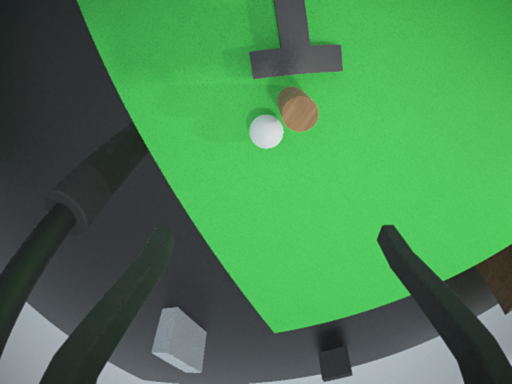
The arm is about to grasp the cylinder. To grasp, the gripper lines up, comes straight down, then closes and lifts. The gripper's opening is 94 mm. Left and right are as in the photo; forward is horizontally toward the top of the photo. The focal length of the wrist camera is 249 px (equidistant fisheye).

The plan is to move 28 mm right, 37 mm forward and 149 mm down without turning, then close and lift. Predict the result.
A finger catches its edge, and pushes it aside.
